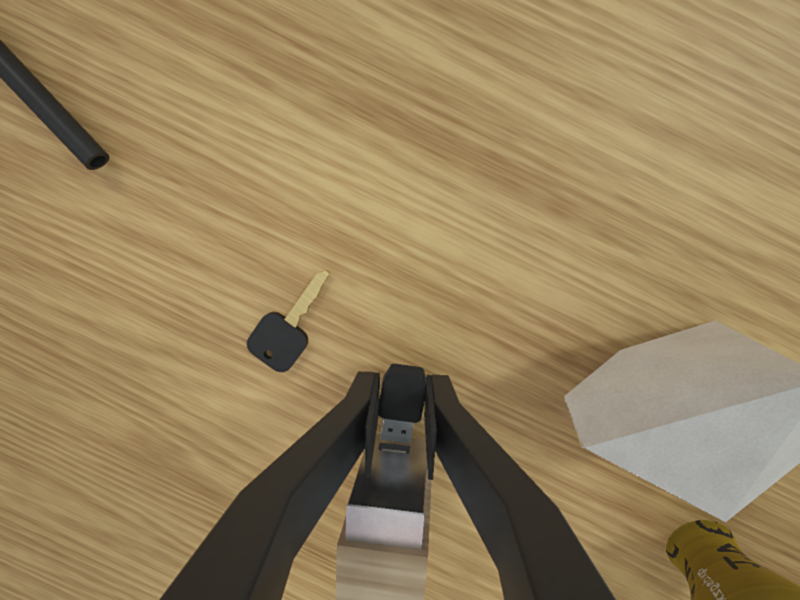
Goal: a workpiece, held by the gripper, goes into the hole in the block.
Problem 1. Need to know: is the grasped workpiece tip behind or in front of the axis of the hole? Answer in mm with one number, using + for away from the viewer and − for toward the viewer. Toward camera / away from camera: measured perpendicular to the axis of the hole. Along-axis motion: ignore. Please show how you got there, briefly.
Tip at [395, 438], hole at [394, 447]
Gap along the axis ≈ 3.1 mm
Pushed straight in, it lands at [394, 444]
Its miss has a component of 3.1 px away from the viewer
Scale that way ≈ 1.47 px/mm
Offset = 3.1 / 1.47 = 2.1 mm
=> 2.1

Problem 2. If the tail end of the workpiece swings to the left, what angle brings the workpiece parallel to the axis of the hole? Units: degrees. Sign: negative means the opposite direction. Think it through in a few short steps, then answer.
Tip at [395, 438]
30 mm back along its center line: [406, 376]
If it were straight, that would be at [399, 369]
The difference has a component of 6.9 px to the right
At about 2.64 px/mm, that's 6.9 / 2.64 = 2.6 mm
Its tail end leans asin(2.6 / 30) = 5° that way, so its tip points to the left
=> 5

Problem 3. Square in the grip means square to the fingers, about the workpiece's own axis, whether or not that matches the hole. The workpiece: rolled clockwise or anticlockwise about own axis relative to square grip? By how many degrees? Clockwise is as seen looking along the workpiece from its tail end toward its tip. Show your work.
Across its tip, its midline runs from [380, 436] to [410, 440]
Square in the fingers, that would run from [380, 436] to [410, 440]
So it's rolled about 0°
=> 0°

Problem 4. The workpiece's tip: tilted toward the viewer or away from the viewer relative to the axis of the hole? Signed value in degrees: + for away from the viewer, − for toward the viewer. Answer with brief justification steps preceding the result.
If it were straight, the workpiece would be seen about 57° from end-on
It's seen about 48° from end-on
Its tail end leans 57 - 48 = 9° toward the viewer, so its tip points away from the viewer
=> 9

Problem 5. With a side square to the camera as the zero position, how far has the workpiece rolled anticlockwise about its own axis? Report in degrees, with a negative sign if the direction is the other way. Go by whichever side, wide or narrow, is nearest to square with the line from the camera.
4

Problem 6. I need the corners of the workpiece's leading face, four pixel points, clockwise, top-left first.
[381, 432], [410, 436], [409, 444], [380, 440]

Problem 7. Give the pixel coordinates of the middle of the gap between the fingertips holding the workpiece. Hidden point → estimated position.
[402, 393]

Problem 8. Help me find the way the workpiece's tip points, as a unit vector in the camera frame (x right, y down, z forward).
[-0.14, 0.91, 0.40]

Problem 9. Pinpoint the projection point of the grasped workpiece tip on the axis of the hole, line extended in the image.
[394, 441]
